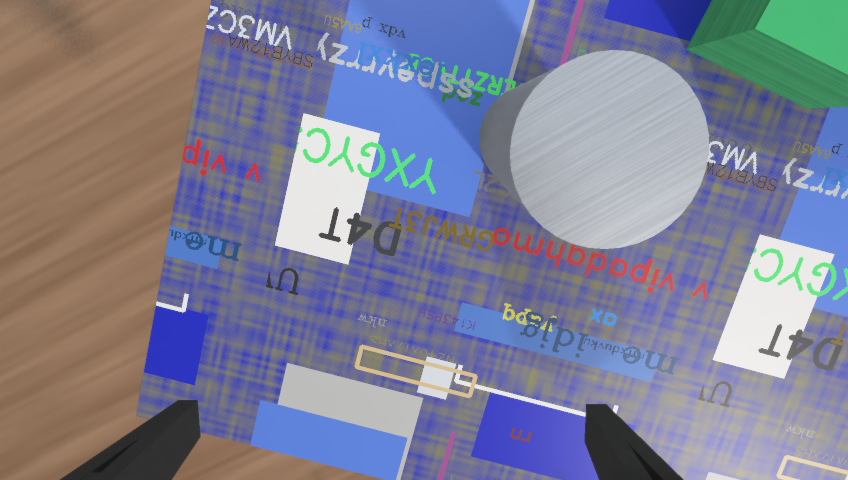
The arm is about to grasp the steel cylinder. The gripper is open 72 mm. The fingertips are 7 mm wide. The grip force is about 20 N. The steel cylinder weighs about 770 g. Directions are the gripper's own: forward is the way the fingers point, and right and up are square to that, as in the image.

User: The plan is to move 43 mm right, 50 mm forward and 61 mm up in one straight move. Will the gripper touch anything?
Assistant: No

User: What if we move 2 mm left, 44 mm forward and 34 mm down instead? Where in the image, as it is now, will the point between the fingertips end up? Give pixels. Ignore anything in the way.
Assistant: [400, 458]

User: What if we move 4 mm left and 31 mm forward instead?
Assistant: [383, 357]
